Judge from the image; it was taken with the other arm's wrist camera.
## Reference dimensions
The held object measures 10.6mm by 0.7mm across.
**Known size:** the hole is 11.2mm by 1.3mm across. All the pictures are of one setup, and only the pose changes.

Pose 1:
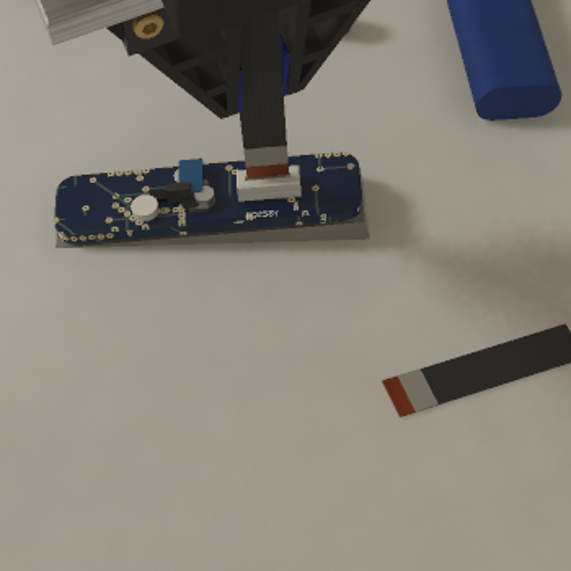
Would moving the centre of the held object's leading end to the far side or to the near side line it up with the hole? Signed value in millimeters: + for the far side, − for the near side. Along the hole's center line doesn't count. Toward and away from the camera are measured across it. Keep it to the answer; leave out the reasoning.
0.0
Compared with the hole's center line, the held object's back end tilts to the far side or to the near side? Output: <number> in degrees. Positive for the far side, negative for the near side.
0
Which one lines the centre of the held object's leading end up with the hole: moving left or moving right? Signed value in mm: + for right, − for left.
0.0
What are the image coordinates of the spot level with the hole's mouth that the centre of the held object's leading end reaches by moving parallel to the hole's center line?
(268, 176)

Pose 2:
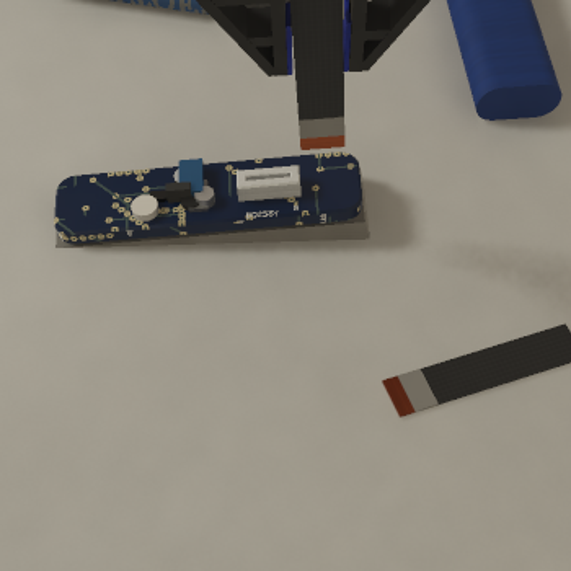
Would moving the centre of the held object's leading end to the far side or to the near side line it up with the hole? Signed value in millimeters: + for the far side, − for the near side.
2.8
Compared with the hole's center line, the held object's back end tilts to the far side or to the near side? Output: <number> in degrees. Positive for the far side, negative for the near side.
-3
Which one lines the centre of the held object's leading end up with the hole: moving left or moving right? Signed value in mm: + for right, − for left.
-13.9
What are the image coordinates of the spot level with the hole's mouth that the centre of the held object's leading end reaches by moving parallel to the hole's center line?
(323, 180)

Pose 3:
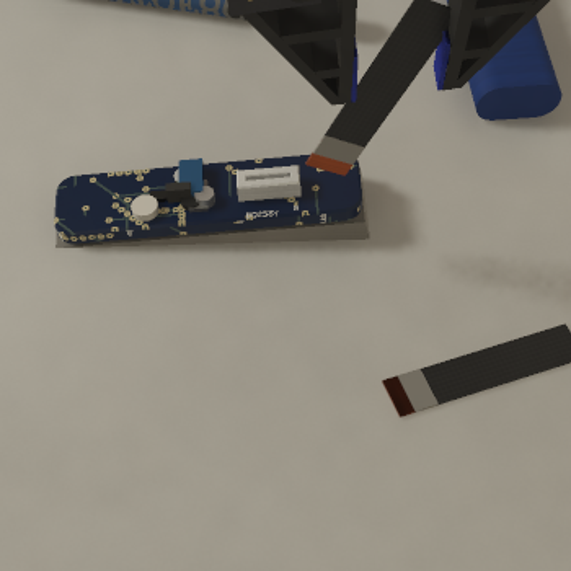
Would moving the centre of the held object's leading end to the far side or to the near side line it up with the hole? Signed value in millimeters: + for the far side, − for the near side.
7.9
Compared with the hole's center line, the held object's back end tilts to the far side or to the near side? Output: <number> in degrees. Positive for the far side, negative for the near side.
0
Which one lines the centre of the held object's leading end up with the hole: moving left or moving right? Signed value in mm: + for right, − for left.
-14.2
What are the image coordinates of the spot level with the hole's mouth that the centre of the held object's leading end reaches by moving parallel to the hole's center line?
(325, 195)

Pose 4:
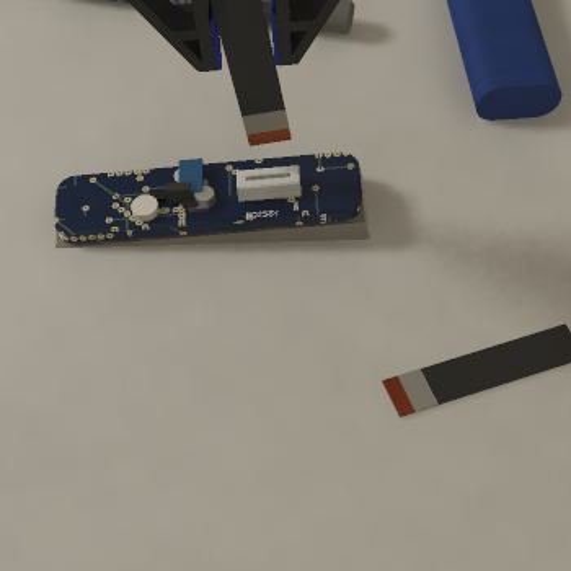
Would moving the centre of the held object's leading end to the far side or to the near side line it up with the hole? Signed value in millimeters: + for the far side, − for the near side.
-4.3
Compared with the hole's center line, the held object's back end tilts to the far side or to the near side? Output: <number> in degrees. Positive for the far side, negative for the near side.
0
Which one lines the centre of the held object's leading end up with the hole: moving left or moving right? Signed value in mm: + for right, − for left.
-1.4
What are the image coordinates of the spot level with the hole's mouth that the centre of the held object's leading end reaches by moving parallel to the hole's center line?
(272, 162)

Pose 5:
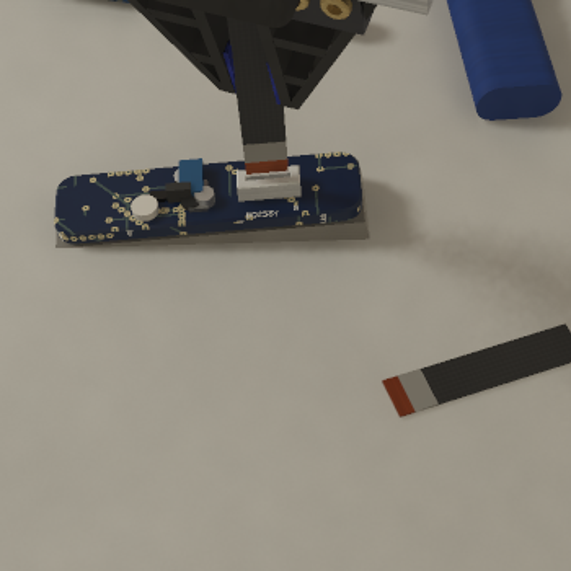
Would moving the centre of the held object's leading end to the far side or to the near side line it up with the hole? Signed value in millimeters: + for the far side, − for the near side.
-0.1
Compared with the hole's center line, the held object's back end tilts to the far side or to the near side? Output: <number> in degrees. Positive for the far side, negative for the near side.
0
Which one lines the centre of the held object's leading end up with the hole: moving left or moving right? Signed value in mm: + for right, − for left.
0.1
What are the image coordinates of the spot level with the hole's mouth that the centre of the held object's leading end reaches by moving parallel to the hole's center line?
(267, 175)

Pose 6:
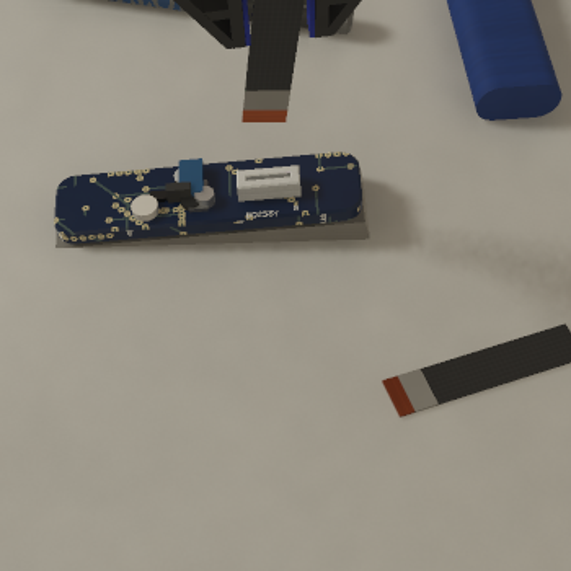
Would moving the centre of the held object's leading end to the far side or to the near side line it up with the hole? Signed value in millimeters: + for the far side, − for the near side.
-2.3
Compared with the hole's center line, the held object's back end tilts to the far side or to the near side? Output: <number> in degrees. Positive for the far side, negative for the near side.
-3
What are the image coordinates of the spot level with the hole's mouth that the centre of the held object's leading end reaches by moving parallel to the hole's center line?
(268, 169)

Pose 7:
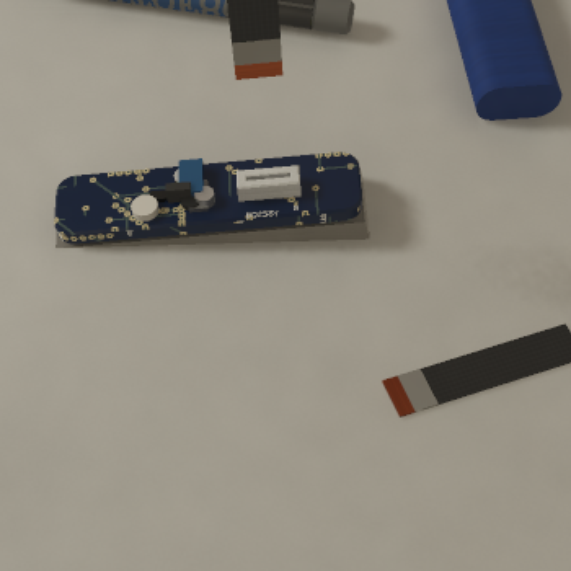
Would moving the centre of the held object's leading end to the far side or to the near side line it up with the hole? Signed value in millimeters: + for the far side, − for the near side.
0.0
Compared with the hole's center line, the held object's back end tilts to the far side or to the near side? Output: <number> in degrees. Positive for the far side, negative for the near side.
0
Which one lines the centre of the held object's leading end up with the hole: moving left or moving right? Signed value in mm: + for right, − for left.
0.0
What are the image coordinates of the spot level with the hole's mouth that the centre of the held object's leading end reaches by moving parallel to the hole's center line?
(268, 176)

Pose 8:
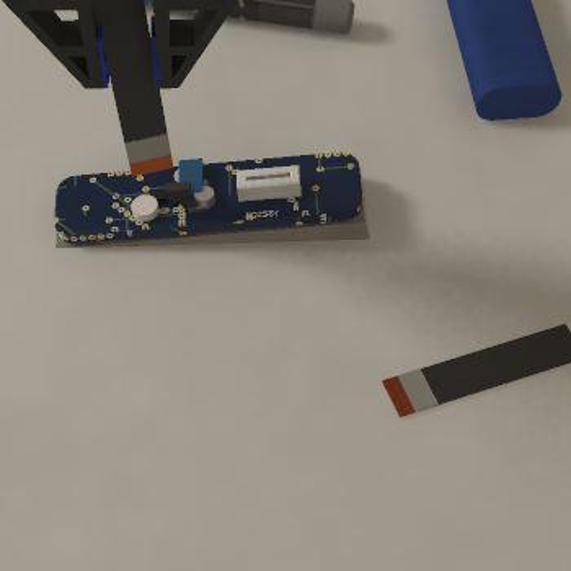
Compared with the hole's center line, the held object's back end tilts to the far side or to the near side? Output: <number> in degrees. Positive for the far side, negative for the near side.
8
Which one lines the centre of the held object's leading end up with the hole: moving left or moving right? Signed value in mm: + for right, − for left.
28.5
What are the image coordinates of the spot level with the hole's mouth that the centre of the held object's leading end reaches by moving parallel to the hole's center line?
(157, 190)
